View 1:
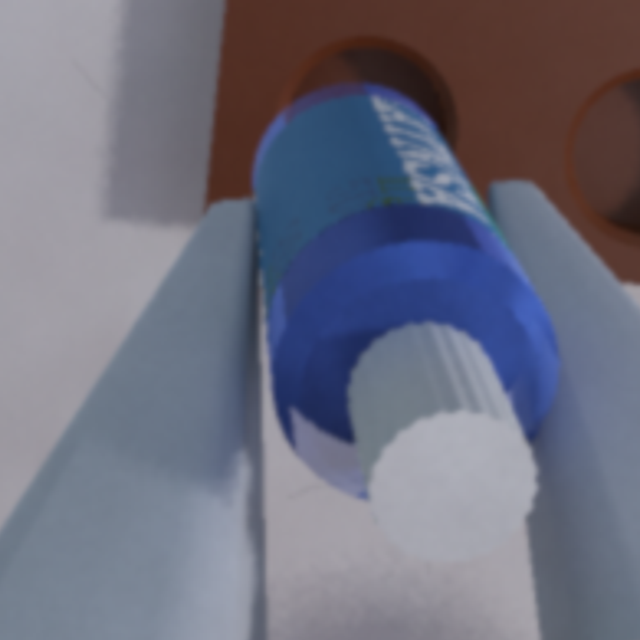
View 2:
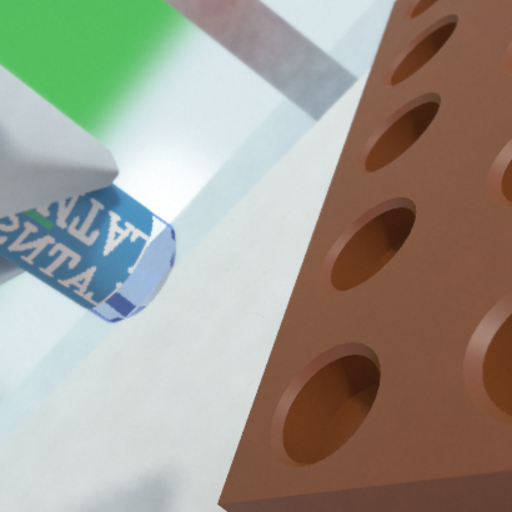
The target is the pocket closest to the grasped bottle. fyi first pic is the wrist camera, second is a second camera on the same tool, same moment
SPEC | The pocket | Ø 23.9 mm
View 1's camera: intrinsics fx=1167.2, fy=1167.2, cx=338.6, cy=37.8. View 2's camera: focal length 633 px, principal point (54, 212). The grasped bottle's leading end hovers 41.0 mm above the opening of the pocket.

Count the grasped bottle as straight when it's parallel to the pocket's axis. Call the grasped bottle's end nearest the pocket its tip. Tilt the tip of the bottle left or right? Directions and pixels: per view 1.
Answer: Right
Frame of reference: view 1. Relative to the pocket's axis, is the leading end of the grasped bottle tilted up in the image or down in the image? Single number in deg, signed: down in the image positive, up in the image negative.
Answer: -11
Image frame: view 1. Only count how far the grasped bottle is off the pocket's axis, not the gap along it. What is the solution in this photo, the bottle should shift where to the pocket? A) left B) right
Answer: B
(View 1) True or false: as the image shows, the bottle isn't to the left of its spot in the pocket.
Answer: False
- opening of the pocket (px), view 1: (366, 127)
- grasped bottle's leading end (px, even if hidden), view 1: (349, 171)
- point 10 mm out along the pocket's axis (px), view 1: (366, 135)
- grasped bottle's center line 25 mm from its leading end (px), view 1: (379, 261)
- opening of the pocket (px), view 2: (321, 402)
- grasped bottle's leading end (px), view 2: (143, 276)
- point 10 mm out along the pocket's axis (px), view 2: (280, 370)
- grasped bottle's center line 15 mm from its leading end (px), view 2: (80, 234)
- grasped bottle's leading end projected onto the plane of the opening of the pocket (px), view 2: (312, 406)
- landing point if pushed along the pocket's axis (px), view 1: (351, 129)
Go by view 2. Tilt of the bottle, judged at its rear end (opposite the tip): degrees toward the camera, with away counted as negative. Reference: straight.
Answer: 12°
